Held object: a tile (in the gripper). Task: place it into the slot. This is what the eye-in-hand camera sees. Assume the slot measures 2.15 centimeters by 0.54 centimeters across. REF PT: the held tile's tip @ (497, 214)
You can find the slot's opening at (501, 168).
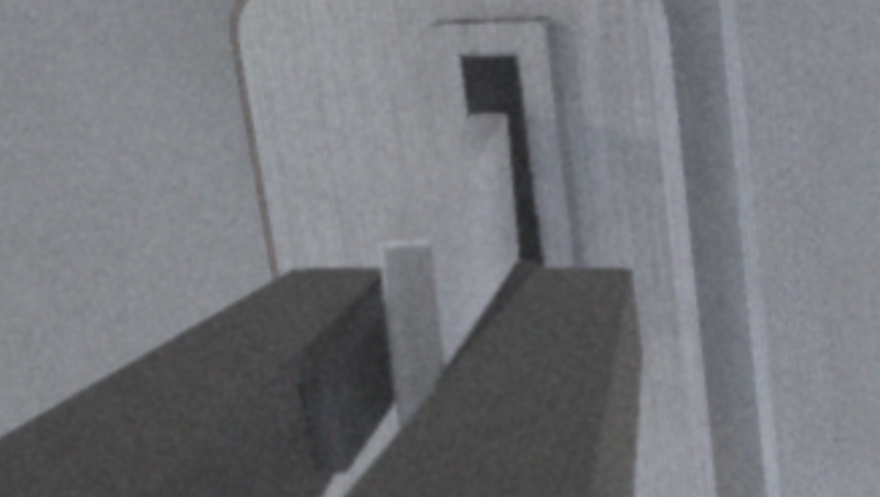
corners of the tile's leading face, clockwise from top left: (471, 114), (506, 112), (523, 311), (489, 313)
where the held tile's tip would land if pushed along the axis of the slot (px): (509, 205)
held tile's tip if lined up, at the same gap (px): (489, 176)
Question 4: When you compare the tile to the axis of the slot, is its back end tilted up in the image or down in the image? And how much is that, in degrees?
3° up
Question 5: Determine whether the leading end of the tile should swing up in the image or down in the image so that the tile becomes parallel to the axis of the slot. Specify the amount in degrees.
3° up
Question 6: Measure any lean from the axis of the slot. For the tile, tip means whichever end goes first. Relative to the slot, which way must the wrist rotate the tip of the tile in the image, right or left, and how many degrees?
Right, 13 degrees
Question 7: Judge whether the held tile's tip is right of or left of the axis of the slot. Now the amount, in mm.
0 mm
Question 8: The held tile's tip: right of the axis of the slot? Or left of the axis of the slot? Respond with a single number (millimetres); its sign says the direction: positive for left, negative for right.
0
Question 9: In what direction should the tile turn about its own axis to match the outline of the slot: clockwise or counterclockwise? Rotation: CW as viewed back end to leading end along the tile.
counterclockwise
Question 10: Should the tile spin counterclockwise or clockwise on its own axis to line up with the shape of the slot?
counterclockwise
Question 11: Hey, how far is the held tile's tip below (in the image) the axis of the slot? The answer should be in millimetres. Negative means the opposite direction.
4
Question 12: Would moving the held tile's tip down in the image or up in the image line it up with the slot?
up
